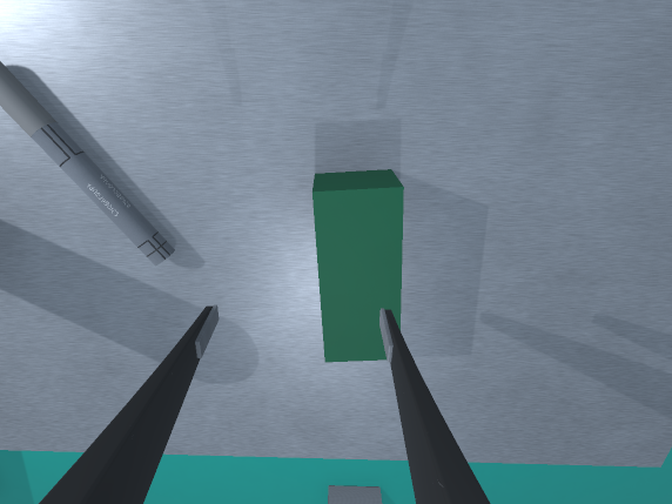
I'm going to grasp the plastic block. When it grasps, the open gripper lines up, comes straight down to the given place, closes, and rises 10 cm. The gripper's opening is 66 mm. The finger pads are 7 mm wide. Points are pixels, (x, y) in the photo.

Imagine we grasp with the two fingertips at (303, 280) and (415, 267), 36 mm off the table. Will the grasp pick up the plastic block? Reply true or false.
true
